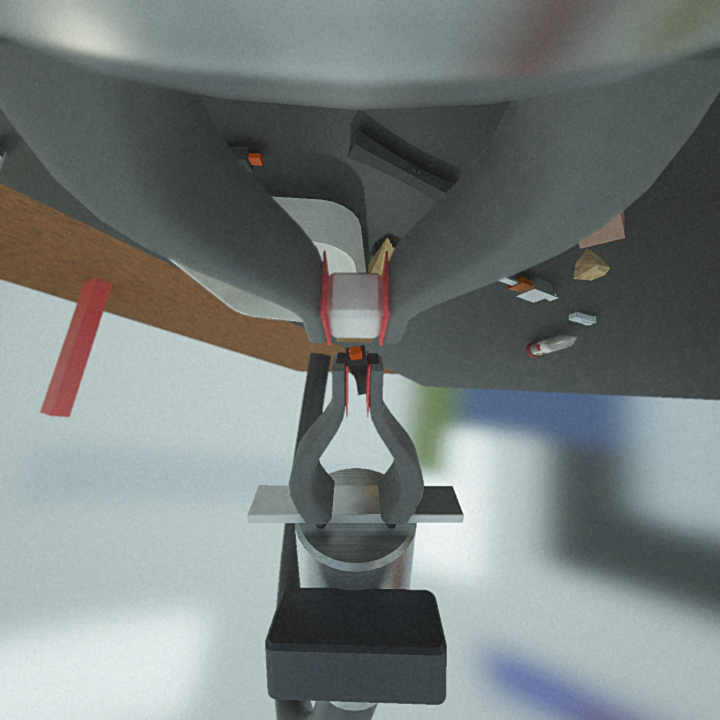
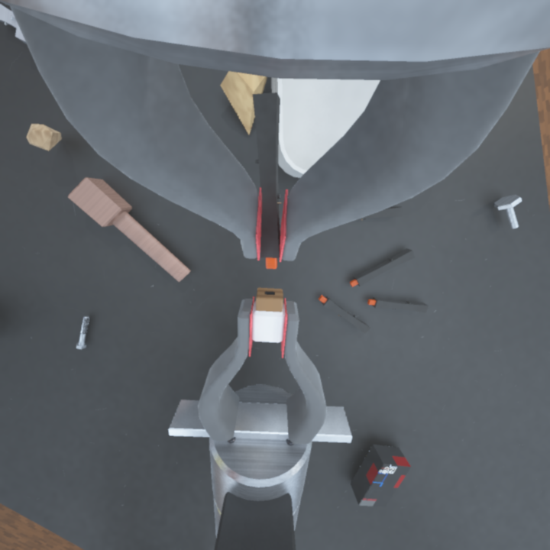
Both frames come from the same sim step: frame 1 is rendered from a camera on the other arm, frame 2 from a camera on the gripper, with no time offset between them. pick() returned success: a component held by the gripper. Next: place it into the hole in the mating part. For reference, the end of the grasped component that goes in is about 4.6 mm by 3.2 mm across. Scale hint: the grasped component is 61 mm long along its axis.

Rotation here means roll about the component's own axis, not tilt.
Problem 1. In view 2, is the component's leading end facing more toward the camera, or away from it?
Away
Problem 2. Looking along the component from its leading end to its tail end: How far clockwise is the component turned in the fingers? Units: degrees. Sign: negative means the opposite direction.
-8
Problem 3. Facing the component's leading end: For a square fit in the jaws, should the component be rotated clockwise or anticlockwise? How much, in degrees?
8° clockwise
